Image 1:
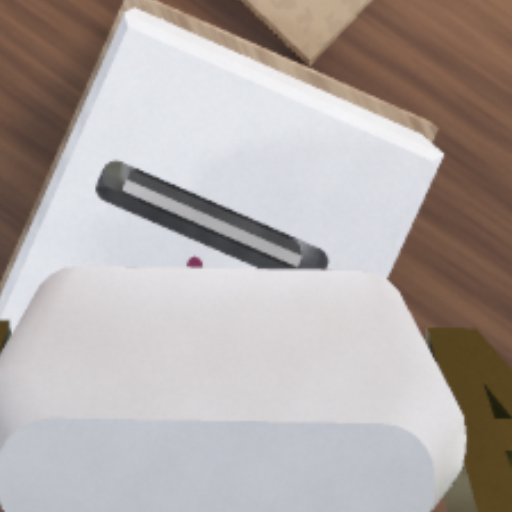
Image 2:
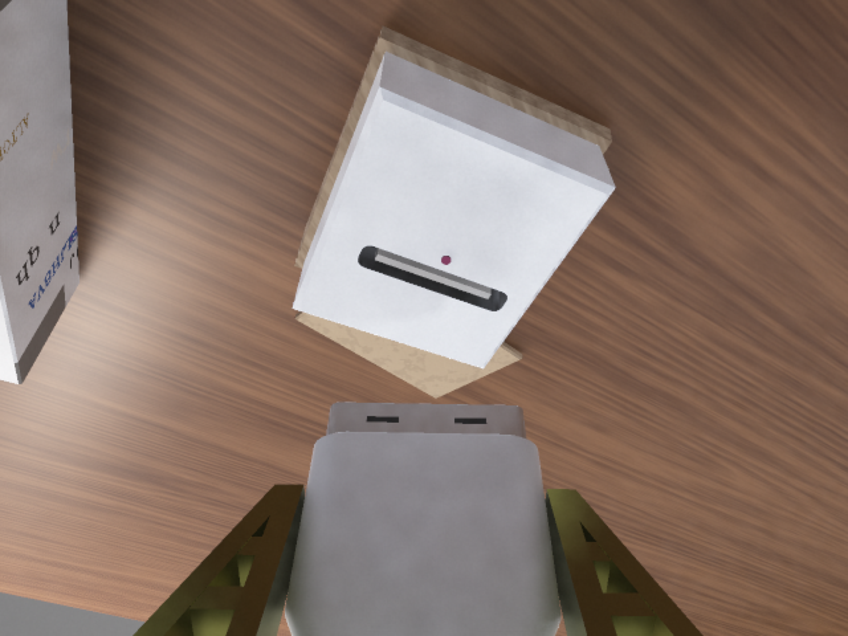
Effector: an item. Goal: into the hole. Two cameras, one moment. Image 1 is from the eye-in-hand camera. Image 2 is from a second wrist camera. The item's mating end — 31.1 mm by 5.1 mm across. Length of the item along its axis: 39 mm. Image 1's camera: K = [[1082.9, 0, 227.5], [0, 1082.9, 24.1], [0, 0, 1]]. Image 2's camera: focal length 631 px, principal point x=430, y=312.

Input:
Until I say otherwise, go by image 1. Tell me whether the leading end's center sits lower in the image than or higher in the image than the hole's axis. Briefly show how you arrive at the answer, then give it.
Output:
Leading end at x=219, y=293, hole at x=212, y=224
Gap along the axis ≈ 32.7 mm
Pushed straight in, it lands at x=220, y=215
Its miss has a component of 9.8 px toward the top of the picture
Scale that way ≈ 7.66 px/mm
Offset = 9.8 / 7.66 = 1.3 mm
Final answer: Higher
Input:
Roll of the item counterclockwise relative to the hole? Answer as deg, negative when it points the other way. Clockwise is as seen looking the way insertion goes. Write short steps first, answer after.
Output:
Across its leading end, its midline runs from x=61, y=290 to x=376, y=295
Matched to the hole, that would run from x=74, y=230 to x=362, y=355
So it's rolled about 23° counterclockwise
Final answer: +23
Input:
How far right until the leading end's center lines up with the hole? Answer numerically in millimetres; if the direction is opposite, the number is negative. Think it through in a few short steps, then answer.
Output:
Leading end at x=219, y=293, hole at x=212, y=224
Gap along the axis ≈ 32.7 mm
Pushed straight in, it lands at x=220, y=215
Its miss has a component of 8.3 px right
Scale that way ≈ 7.76 px/mm
Offset = 8.3 / 7.76 = 1.1 mm
Final answer: -1.1
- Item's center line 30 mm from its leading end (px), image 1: x=216, y=422
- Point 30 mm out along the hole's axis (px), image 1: x=208, y=297
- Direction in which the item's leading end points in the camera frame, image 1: [0.00, -0.06, 1.00]
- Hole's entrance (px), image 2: x=434, y=279
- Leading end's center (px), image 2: x=426, y=412
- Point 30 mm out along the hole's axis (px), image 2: x=433, y=395
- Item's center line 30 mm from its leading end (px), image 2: x=423, y=598
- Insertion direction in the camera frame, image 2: [0.01, -0.67, 0.74]
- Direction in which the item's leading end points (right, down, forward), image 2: [0.01, -0.67, 0.74]
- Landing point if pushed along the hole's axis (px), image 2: x=429, y=284
